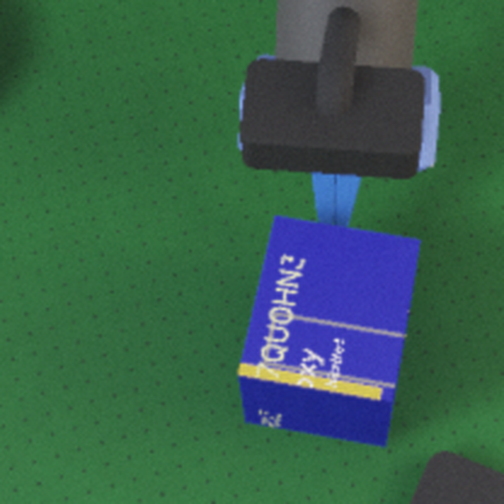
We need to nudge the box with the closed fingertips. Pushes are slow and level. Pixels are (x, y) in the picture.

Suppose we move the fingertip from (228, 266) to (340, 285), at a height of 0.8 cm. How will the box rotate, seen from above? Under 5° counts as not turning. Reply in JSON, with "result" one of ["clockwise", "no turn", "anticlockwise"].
{"result": "clockwise"}
